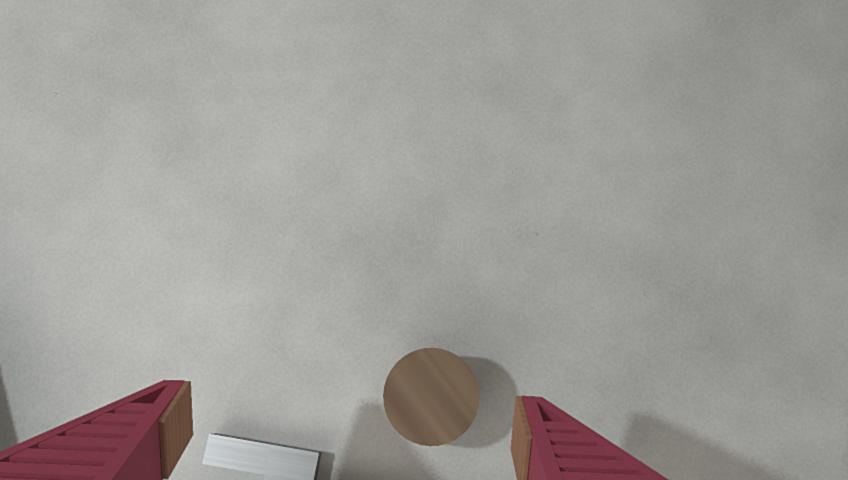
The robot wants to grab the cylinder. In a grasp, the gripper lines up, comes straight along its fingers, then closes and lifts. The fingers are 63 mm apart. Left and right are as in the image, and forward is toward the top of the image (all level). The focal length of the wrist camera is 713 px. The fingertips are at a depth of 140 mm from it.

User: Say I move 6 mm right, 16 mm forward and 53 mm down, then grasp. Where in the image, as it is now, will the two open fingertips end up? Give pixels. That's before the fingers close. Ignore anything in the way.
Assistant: (274, 350) and (504, 361)

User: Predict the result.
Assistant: It's held firmly, and lifts cleanly.

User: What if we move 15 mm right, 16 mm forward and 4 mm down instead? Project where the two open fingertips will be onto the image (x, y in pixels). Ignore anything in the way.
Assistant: (278, 330) and (579, 344)

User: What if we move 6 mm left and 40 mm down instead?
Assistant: (214, 409) and (465, 420)
